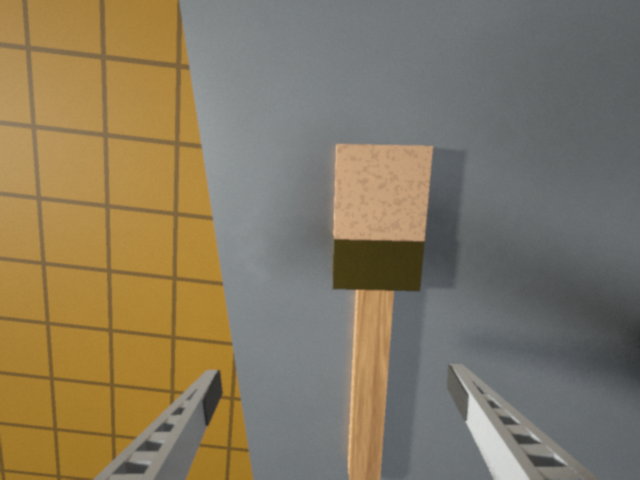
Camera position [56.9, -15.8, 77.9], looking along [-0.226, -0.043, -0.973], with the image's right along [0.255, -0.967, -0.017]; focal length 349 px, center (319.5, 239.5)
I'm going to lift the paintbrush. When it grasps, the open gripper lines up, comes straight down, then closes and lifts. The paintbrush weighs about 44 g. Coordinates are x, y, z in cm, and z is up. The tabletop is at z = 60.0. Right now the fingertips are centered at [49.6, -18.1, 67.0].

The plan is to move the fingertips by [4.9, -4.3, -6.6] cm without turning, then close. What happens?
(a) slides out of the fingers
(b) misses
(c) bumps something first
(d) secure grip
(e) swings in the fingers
c

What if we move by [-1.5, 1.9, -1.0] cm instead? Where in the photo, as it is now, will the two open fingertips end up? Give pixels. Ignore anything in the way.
[175, 385] and [379, 380]
